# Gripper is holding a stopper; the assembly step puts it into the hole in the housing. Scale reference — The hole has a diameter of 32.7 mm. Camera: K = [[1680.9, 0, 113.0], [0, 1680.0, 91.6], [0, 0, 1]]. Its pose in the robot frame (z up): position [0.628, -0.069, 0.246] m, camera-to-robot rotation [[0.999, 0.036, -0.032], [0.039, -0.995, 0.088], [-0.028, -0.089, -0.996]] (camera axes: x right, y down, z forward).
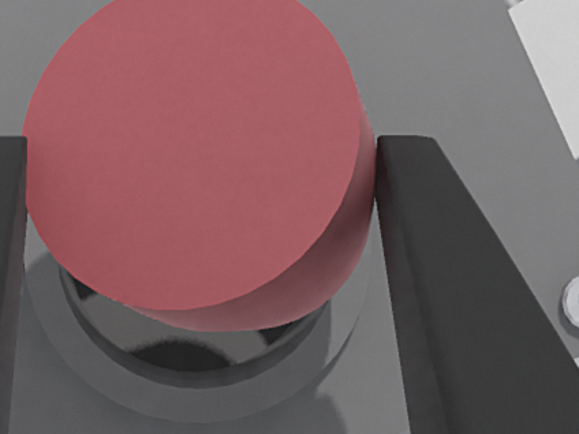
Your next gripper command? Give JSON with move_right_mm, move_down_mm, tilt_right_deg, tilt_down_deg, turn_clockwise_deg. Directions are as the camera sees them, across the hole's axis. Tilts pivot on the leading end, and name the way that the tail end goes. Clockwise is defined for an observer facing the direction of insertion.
{"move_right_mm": -6.1, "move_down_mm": 3.6, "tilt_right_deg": 18, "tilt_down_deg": 16, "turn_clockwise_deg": 0}

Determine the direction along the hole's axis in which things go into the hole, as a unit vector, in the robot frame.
[0.00, 0.00, -1.00]

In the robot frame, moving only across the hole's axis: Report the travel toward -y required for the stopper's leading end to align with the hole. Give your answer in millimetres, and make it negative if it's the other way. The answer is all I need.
+4

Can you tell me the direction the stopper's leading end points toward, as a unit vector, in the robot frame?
[0.32, -0.26, -0.91]

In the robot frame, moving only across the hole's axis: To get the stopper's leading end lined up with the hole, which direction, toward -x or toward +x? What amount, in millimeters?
6 mm -x
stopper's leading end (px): [255, 214]
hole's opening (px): [196, 246]
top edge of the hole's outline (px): [196, 106]
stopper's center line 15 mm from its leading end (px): [216, 171]
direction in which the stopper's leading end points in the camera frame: [0.34, 0.35, 0.87]

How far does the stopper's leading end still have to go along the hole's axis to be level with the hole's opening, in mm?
Unclear when looking along the axis: roughly 2 to 23 mm. A side view would help.
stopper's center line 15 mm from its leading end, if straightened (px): [263, 211]
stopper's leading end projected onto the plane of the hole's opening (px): [249, 215]
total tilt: 24.5°
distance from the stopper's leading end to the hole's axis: 7 mm
